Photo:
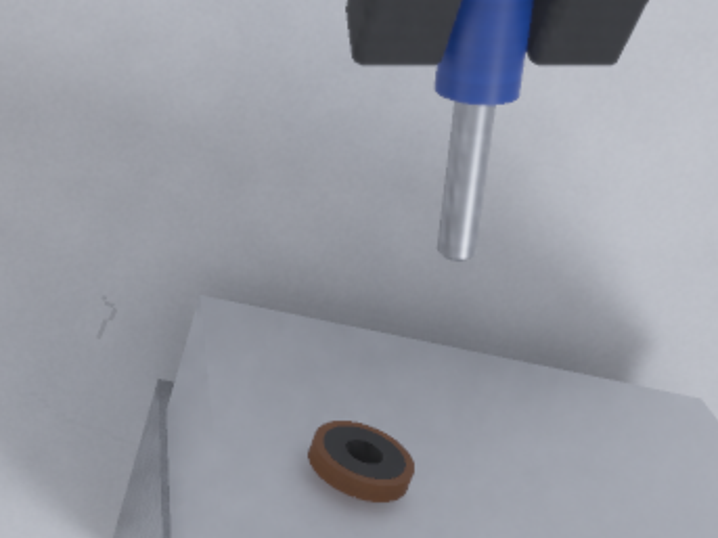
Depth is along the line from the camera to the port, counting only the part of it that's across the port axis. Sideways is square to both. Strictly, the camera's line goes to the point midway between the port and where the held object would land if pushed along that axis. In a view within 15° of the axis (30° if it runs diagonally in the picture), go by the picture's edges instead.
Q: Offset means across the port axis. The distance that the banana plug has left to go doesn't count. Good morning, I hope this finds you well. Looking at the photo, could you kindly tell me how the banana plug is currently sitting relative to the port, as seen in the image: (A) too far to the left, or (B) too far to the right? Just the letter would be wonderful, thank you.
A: B

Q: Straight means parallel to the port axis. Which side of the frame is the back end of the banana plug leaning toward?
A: Left

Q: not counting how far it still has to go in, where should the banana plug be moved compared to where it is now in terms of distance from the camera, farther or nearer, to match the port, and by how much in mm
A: farther, 4 mm

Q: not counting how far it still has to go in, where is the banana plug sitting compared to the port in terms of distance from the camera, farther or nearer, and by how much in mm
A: nearer, 4 mm

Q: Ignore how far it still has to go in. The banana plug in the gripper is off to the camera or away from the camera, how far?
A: To the camera, 4 mm.
